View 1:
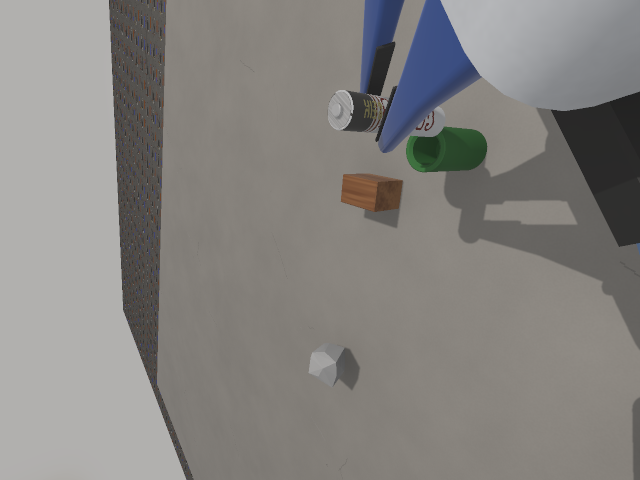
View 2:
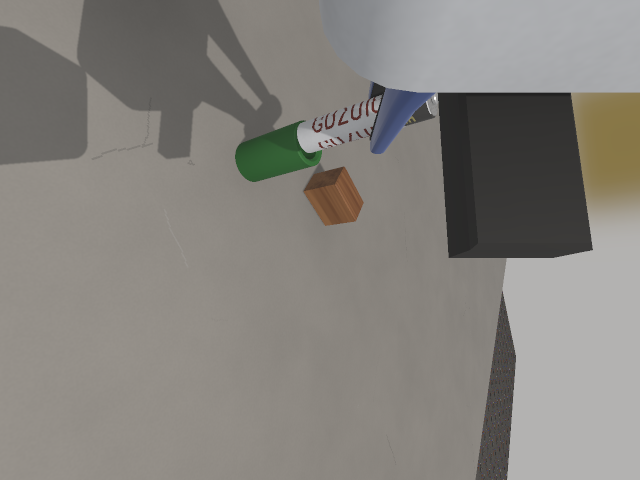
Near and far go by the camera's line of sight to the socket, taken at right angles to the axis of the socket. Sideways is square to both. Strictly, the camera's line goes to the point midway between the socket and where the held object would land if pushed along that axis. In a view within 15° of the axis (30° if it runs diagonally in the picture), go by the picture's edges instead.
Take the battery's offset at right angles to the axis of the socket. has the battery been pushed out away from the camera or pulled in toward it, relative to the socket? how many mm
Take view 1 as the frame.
pulled in toward the camera, 6 mm
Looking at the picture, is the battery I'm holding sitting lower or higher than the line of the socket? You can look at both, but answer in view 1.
higher
